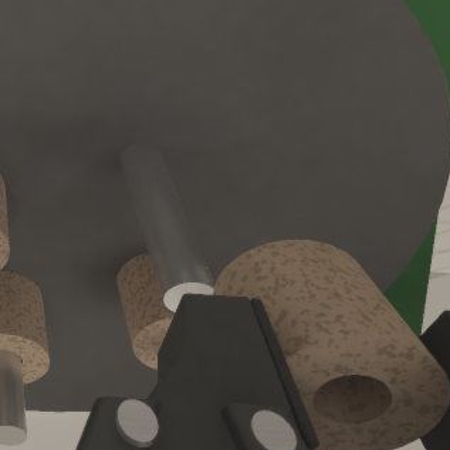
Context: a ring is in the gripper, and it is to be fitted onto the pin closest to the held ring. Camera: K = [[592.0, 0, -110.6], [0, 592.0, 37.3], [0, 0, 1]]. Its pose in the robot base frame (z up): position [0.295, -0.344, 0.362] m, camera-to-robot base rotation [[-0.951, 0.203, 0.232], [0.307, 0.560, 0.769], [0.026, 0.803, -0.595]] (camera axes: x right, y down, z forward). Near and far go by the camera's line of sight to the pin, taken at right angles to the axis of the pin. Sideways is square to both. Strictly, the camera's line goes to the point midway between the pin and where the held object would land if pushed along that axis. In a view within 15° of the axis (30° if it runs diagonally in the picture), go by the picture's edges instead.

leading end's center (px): x=287, y=294
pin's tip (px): x=190, y=298
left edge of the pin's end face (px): x=164, y=304
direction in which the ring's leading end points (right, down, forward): [0.14, -0.38, 0.91]
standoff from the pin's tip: 3.4 mm
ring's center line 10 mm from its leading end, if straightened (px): x=317, y=351
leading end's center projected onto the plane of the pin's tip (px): x=278, y=276
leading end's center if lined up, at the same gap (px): x=196, y=315
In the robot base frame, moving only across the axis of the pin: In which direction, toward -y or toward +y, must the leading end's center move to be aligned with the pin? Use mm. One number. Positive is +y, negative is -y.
3.8
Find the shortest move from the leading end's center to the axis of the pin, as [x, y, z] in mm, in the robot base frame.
[14.4, 3.8, 1.4]
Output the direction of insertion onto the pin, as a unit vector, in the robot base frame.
[-0.02, 0.40, -0.92]
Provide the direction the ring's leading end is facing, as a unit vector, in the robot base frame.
[0.00, 0.54, -0.84]
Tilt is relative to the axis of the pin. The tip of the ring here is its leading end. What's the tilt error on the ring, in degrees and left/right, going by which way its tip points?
3° left
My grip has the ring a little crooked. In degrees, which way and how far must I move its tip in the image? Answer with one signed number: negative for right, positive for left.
-3°
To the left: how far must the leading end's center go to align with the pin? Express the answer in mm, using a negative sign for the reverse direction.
14.9
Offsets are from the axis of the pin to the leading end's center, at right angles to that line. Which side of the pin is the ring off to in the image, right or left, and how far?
Right, 14.9 mm
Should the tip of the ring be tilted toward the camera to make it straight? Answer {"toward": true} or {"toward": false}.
{"toward": true}
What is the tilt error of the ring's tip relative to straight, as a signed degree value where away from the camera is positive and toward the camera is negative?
+9°
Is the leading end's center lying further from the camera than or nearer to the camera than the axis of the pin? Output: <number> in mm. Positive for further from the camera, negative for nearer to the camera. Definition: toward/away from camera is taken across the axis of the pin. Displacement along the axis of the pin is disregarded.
-0.8
